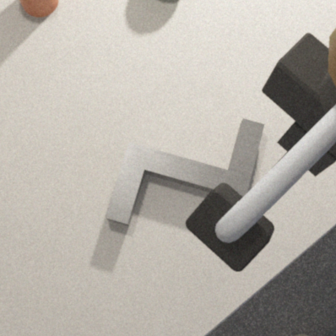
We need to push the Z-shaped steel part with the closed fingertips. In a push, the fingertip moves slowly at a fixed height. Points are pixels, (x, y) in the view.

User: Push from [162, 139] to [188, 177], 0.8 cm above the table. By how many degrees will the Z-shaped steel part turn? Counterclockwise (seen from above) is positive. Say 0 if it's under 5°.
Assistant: 18
